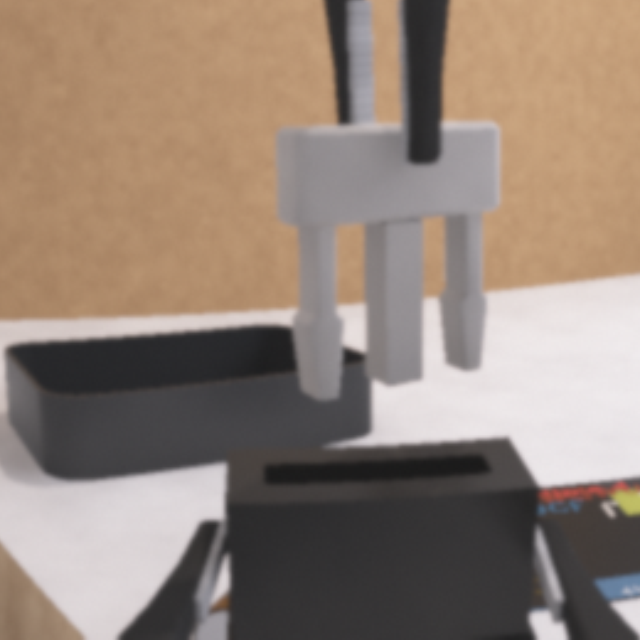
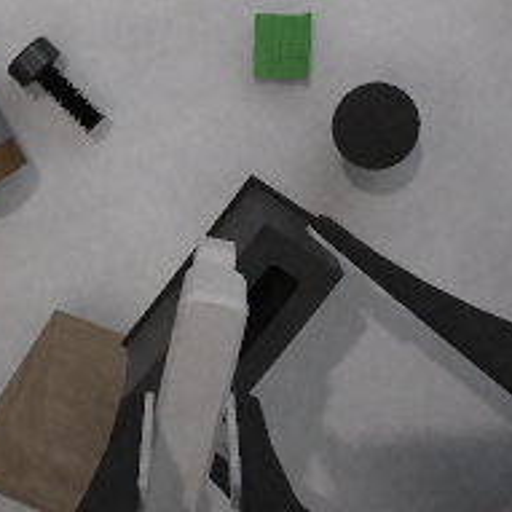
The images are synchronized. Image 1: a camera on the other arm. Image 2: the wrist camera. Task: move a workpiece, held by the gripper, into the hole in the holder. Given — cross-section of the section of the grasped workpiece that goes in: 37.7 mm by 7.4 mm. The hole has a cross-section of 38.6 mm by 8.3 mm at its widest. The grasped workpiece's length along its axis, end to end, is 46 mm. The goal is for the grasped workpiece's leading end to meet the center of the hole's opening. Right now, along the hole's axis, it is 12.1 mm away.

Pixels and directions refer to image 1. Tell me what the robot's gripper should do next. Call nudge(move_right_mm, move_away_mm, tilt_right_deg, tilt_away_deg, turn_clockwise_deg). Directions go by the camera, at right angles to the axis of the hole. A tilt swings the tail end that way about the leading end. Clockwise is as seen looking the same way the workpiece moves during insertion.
nudge(-2.9, -12.7, 1, -4, 24)

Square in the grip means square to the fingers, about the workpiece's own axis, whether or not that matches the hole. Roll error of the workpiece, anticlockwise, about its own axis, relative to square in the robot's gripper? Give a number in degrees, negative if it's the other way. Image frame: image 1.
-11
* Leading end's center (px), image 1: (394, 379)
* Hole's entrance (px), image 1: (377, 470)
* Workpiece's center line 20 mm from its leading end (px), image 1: (393, 271)
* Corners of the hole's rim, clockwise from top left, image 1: (263, 463), (483, 453), (493, 473), (263, 485)
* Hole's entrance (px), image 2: (232, 340)
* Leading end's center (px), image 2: (199, 317)
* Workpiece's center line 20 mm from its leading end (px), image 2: (196, 354)
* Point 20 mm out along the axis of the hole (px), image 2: (238, 381)
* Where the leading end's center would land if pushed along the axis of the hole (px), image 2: (198, 295)
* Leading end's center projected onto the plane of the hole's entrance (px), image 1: (394, 440)

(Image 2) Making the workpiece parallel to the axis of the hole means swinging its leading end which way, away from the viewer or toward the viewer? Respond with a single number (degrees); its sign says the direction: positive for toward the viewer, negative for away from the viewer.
3

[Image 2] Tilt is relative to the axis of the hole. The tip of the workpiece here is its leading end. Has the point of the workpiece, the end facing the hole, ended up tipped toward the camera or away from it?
Away from it
